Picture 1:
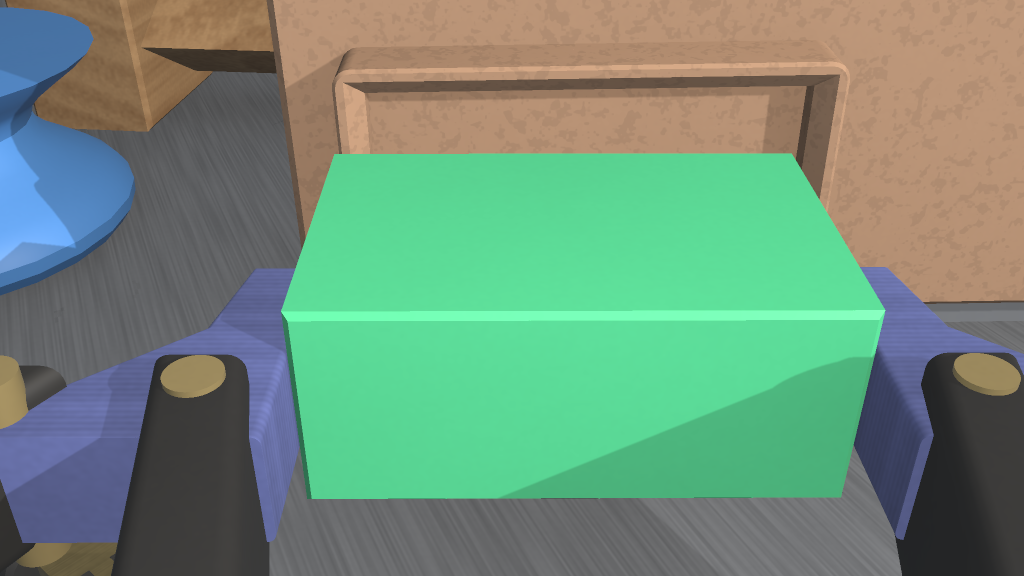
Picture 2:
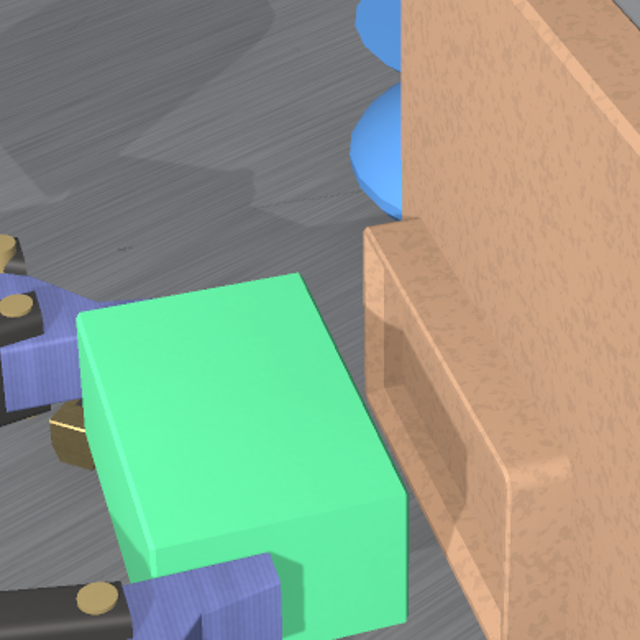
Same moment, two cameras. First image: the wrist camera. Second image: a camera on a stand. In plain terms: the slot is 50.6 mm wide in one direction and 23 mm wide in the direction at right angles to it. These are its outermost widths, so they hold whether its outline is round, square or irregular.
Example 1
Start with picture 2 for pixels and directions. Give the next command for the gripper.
Move the gripped block 1.5 mm down in the image and 3.5 mm towards the camera. Then guide it straight in.
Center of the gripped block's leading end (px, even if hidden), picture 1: (560, 235)
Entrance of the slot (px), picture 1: (587, 189)
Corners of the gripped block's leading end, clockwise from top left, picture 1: (340, 156), (784, 155), (760, 306), (355, 307)
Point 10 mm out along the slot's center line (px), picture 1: (594, 230)
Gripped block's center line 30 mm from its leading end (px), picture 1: (578, 407)
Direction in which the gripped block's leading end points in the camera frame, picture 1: [-0.01, -0.52, 0.85]
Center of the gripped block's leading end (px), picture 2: (353, 436)
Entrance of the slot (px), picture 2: (428, 433)
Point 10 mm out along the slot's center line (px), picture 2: (353, 448)
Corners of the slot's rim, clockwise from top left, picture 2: (369, 254), (497, 484), (494, 634), (370, 391)
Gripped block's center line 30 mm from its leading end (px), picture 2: (122, 484)
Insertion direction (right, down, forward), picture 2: [0.94, -0.14, 0.30]
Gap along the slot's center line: 9.0 mm
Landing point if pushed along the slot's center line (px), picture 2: (419, 423)
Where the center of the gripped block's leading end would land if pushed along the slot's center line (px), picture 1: (556, 198)
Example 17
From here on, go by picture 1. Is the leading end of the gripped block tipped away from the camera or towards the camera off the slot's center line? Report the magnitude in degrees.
0.0 degrees
